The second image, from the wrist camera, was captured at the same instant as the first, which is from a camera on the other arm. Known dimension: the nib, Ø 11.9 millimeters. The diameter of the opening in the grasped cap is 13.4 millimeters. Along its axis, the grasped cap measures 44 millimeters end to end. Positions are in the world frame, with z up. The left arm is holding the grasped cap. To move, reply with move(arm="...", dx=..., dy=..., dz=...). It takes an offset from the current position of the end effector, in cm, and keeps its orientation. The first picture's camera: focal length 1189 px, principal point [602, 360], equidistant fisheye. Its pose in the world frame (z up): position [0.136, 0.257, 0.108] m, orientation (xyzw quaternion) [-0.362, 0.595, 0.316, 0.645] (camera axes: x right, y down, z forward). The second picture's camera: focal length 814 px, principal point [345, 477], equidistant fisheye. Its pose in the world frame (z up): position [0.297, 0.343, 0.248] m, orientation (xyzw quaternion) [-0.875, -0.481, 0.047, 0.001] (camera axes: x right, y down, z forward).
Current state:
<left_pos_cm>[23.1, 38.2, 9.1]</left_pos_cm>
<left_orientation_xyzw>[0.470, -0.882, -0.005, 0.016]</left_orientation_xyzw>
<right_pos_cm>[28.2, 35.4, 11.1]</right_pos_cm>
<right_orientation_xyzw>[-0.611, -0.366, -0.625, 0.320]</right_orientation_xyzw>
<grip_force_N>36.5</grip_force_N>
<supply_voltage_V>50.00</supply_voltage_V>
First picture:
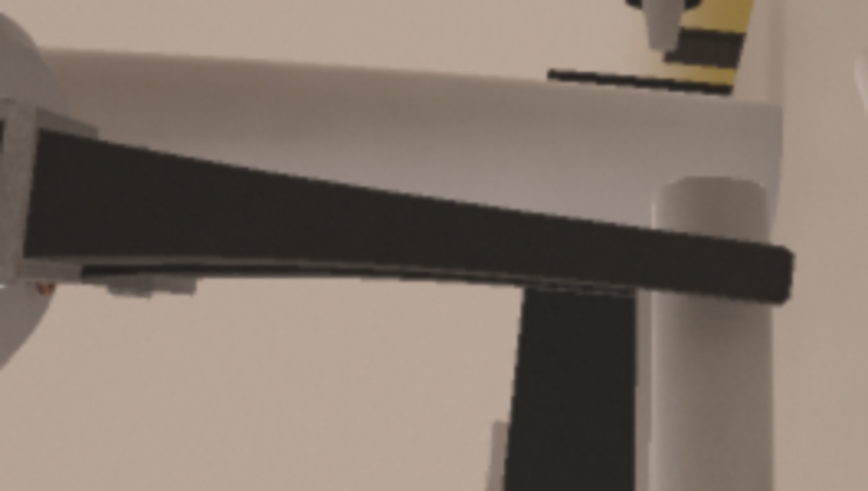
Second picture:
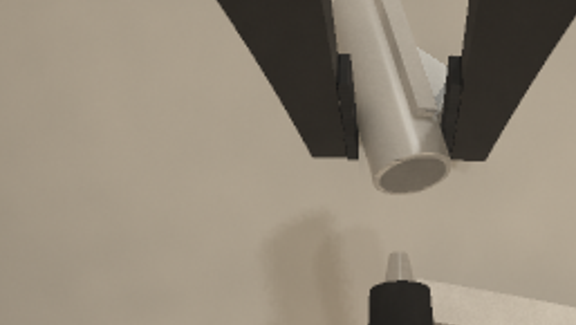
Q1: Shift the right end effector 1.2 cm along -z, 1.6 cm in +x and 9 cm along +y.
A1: move(arm="right", dx=1.6, dy=9.0, dz=-1.2)
